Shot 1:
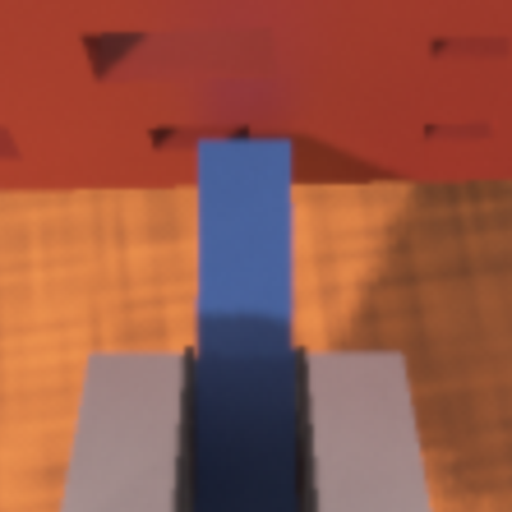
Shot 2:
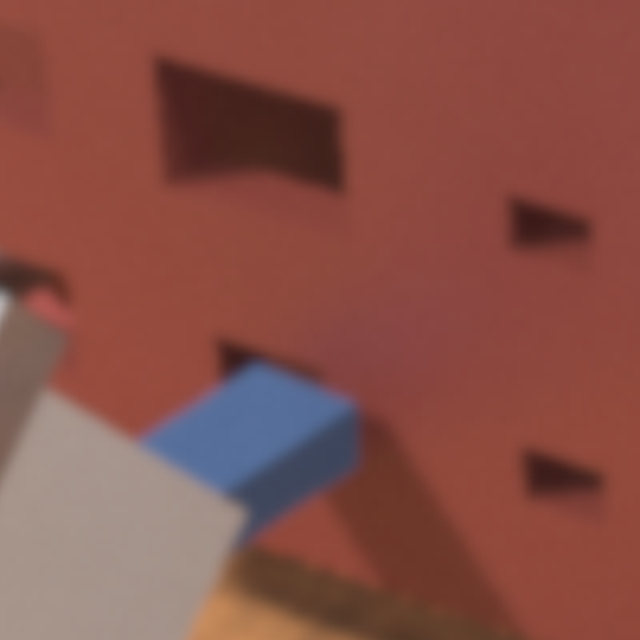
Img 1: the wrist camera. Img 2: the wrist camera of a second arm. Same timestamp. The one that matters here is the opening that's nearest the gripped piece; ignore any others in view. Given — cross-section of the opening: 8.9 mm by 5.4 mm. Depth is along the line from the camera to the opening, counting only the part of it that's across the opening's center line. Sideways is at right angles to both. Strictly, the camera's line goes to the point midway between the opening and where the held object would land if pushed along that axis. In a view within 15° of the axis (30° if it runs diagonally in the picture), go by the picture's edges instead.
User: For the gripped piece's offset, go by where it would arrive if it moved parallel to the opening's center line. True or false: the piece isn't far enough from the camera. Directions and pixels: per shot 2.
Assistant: True
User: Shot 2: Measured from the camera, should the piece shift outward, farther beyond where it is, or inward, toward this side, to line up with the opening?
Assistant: Outward
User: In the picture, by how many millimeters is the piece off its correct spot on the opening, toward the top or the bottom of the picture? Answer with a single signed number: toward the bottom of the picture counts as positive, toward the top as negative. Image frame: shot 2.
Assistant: +2.6 mm
